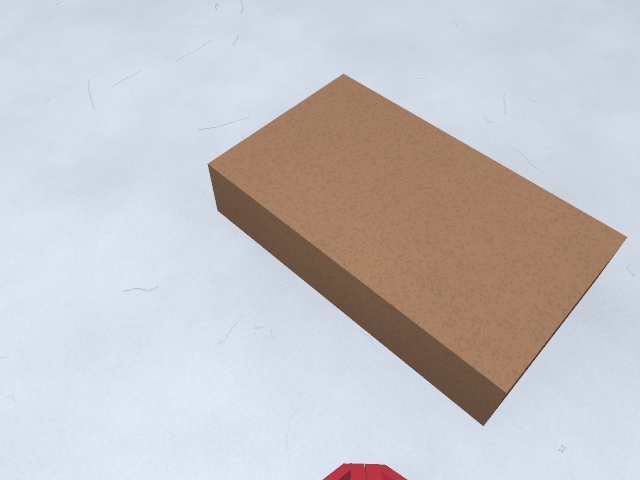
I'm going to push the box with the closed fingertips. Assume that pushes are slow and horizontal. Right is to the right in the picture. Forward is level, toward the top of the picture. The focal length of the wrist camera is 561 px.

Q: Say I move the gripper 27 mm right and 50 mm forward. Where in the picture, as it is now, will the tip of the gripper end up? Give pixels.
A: (449, 289)

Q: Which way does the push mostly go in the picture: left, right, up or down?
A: up

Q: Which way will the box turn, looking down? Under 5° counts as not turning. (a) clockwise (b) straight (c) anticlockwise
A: c
